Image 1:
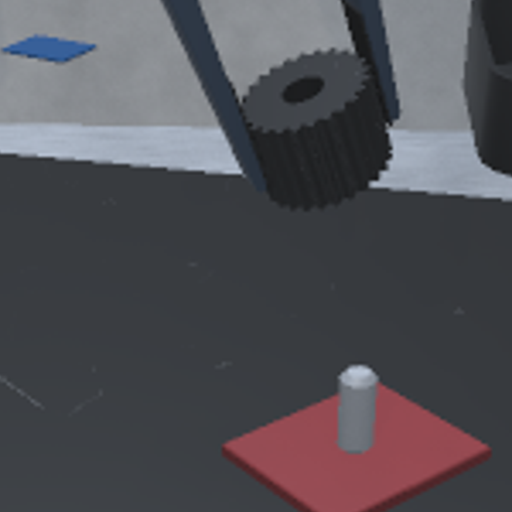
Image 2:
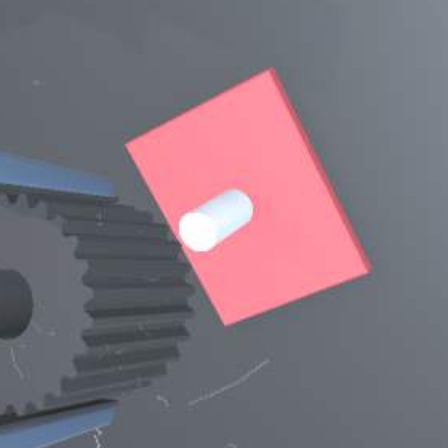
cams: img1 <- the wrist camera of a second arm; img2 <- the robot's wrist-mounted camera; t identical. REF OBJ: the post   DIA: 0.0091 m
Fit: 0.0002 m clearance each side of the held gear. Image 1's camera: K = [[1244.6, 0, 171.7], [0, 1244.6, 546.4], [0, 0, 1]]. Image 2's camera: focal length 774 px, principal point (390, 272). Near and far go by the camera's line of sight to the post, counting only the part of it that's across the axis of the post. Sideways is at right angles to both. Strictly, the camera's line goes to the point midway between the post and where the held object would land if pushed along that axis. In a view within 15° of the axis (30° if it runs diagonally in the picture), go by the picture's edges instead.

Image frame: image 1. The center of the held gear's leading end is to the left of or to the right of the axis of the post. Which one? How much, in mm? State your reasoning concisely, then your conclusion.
Leading end at (328, 168), post at (359, 371)
Gap along the axis ≈ 46.9 mm
Pushed straight on, it lands at (321, 349)
Its miss has a component of 38.9 px left
Scale that way ≈ 4.05 px/mm
Offset = 38.9 / 4.05 = 9.6 mm
Answer: 9.6 mm left

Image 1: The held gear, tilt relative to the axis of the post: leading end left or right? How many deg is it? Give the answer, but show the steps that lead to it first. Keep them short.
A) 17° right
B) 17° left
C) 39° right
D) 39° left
Leading end at (328, 168)
20 mm back along its center line: (303, 93)
If it were straight, that would be at (331, 79)
The difference has a component of 26.9 px left
At about 4.6 px/mm, that's 26.9 / 4.6 = 5.8 mm
Its rear end leans asin(5.8 / 20) = 17° that way, so its leading end points right
Answer: A

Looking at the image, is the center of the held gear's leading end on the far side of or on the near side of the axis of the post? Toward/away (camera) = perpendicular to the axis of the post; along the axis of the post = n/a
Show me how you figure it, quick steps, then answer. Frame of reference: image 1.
Image 1: leading end at (328, 168), post at (359, 371)
Image 2: leading end at (117, 299), post at (193, 234)
Let g be the gap along the axis, d the offset away from image 1's camera, and s the offset to the right in image 1
s ≈ -9.6 mm
In image 1 it looks 45.8 mm out along the axis: 0.87 g + 0.5 d + 0.01 s = 45.8
In image 2 it looks 15.5 mm out along the axis: 0.58 g - 0.52 d + 0.63 s = 15.5
Solving: g = 46.7 mm, d = 10.6 mm
Answer: Far side

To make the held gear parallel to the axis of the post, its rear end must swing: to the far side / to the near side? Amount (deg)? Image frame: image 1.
14° to the far side
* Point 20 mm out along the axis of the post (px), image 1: (363, 297)
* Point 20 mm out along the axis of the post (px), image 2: (143, 266)
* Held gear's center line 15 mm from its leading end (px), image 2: (41, 302)
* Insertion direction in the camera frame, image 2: [0.27, -0.36, 0.89]
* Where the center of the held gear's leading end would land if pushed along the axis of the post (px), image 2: (245, 212)
